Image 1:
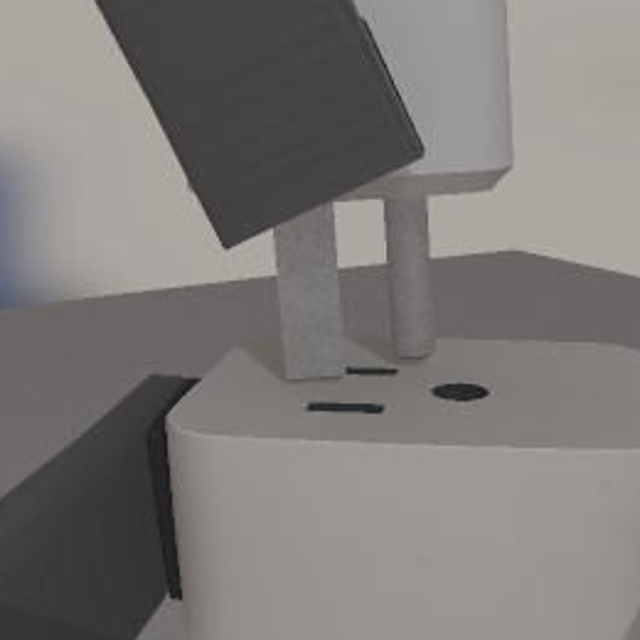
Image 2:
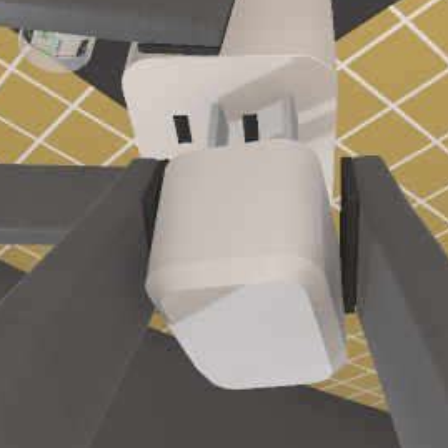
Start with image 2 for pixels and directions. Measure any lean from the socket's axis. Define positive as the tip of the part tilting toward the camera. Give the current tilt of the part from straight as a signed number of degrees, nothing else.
-4
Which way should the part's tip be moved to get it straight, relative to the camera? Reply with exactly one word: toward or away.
toward
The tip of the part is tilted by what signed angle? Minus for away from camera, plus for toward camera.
-4°
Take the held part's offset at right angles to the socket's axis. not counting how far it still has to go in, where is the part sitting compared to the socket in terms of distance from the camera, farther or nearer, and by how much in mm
nearer, 6.5 mm
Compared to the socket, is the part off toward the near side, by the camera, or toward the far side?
Toward the near side, 6.5 mm.
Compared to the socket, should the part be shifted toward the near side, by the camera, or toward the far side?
Toward the far side, 6.5 mm.
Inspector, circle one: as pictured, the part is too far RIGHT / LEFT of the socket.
Right
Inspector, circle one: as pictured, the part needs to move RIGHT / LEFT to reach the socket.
Left
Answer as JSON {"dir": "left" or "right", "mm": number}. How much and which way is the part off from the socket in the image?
{"dir": "right", "mm": 7.6}
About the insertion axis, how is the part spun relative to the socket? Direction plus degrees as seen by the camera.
CCW 10°
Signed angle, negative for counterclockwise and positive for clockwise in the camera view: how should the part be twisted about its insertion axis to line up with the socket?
10°
